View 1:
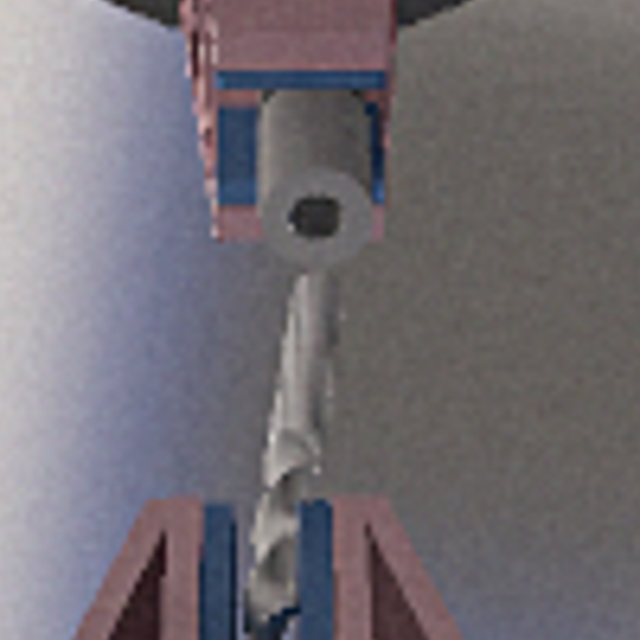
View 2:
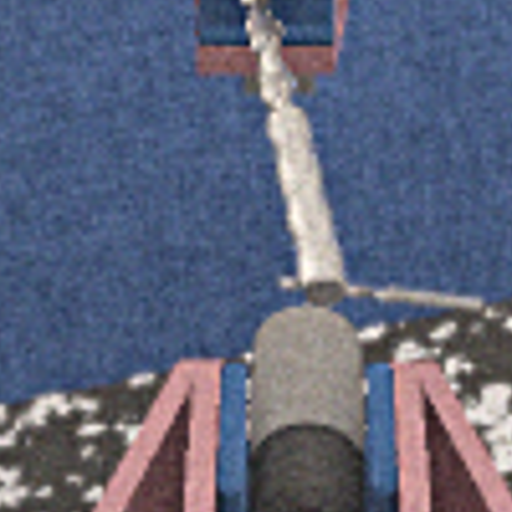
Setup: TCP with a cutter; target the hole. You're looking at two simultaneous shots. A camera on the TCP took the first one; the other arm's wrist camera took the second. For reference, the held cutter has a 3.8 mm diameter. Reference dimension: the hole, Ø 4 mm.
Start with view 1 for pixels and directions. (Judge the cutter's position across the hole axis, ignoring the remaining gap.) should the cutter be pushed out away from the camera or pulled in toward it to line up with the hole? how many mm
pulled in toward the camera, 2 mm

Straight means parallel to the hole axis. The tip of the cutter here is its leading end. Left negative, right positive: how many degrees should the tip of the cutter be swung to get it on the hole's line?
-4°

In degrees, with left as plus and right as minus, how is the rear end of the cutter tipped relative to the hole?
+4°

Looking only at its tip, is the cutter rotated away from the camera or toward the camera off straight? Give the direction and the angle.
Away from the camera, 8°

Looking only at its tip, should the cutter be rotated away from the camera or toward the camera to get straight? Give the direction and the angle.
Toward the camera, 8°
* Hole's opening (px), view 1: [317, 217]
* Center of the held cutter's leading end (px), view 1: [319, 292]
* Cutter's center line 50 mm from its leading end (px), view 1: [269, 631]
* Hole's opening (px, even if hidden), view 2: [307, 350]
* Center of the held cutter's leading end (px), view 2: [326, 292]
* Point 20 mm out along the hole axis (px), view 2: [307, 219]
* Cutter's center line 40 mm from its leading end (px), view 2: [268, 41]
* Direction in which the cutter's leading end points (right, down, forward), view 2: [0.13, 0.65, -0.75]
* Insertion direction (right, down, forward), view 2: [0.00, 0.60, -0.80]
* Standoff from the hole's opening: 8 mm
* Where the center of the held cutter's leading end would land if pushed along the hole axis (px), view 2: [327, 350]
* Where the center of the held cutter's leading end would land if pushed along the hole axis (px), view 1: [317, 236]
